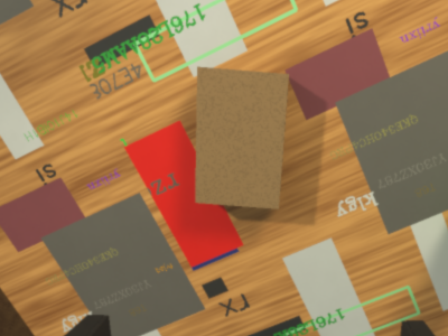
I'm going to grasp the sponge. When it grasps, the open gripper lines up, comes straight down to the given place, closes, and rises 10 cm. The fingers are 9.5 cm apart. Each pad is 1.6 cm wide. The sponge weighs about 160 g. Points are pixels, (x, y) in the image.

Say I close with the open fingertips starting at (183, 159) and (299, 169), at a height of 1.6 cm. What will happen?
It's held firmly, and lifts cleanly.
